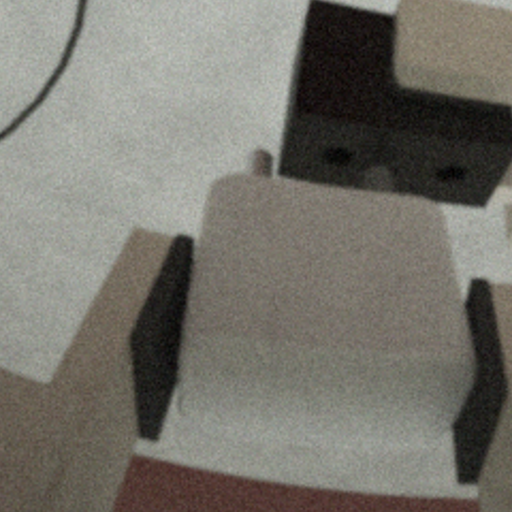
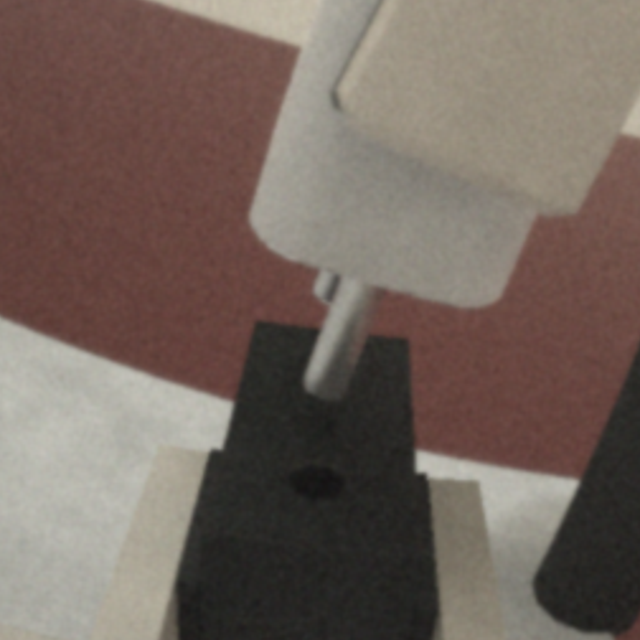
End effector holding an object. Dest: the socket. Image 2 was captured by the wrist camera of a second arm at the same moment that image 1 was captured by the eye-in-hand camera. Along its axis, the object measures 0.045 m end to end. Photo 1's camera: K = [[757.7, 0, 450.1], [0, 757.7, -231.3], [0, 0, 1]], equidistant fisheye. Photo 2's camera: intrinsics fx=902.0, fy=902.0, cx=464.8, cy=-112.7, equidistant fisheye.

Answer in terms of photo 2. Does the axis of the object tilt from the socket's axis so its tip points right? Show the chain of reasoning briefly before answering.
Tip at [326, 339]
20 mm back along its center line: [383, 185]
If it were straight, that would be at [343, 174]
The difference has a component of 40.4 px right
At about 9.88 px/mm, that's 40.4 / 9.88 = 4.1 mm
Its rear end leans asin(4.1 / 20) = 12° that way, so its tip points left
Answer: No
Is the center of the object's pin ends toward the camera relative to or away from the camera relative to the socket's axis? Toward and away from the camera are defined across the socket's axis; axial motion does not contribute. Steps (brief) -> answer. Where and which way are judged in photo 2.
Photo 2: tip at [326, 339], socket at [323, 419]
Photo 1: tip at [319, 166], socket at [395, 167]
Let g be the gap along the axis, d the offset away from photo 2's camera, and s the offset to the right in photo 2
s ≈ -0.5 mm
In photo 2 it looks 9.0 mm out along the axis: 0.8 g + 0.59 d = 9.0
In photo 1 it looks -12.1 mm across the axis (right is positive): -0.97 d + 0.24 s = -12.1
Solving: g = 2.1 mm, d = 12.4 mm
Answer: Away
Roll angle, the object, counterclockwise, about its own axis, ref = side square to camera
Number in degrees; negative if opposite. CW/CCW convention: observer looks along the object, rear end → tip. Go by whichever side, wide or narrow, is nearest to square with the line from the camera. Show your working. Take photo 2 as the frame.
Across its tip, its midline runs from [307, 334] to [344, 344]
Square to the camera, that would run from [308, 333] to [344, 346]
So it's rolled about 9° counterclockwise
Answer: 9
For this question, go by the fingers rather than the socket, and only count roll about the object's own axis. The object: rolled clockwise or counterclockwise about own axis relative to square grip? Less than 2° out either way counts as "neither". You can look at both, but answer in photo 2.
Clockwise
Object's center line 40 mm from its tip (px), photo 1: [322, 369]
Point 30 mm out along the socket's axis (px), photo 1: [396, 327]
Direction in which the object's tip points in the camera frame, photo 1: [-0.14, -0.20, 0.97]
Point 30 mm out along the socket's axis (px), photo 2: [353, 140]
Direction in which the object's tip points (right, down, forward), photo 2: [-0.34, 0.94, 0.04]
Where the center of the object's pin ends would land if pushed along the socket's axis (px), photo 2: [324, 355]
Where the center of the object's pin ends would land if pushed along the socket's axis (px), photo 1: [320, 156]
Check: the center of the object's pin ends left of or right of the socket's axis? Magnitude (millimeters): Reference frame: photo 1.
Left, 12.2 mm
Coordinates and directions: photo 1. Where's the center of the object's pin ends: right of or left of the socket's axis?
Left
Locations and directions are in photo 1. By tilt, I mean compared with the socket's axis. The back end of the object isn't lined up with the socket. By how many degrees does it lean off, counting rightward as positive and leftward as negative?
+4°
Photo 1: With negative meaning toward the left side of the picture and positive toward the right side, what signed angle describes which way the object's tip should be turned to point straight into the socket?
+4°
